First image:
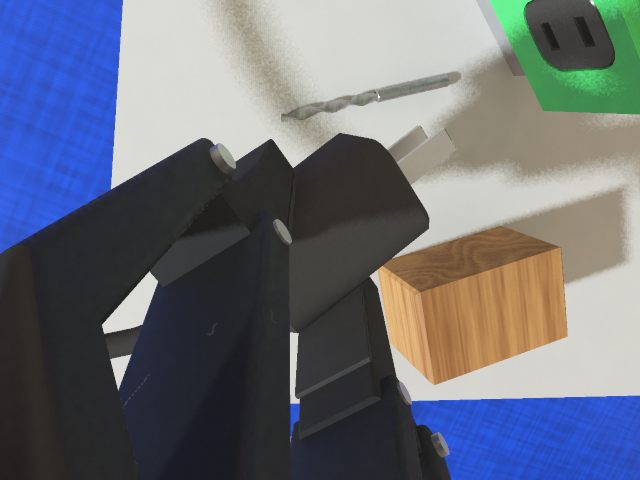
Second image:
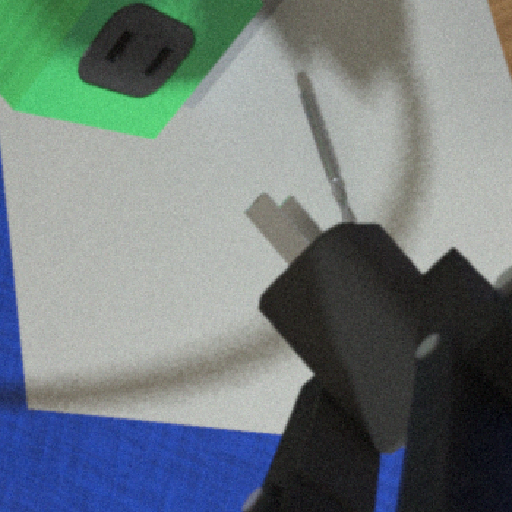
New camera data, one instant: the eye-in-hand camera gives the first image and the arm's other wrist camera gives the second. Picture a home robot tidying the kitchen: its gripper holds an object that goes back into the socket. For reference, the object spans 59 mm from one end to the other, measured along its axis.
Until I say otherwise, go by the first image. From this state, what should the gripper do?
It's lined up and straight, so slide it straight in.

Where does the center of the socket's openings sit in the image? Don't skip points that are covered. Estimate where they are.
(566, 34)

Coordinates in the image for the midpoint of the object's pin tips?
(437, 136)

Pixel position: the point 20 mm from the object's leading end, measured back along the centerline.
(375, 184)

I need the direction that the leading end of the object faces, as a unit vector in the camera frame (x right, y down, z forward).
[0.78, -0.61, 0.09]

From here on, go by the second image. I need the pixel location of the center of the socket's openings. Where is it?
(140, 54)

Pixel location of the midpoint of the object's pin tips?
(268, 203)

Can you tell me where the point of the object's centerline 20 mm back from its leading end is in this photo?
(327, 271)

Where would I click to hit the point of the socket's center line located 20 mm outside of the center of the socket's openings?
(198, 122)

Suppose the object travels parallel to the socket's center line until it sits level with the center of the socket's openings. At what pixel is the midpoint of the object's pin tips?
(141, 54)

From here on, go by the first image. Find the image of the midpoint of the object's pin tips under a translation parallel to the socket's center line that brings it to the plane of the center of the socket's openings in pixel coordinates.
(566, 34)
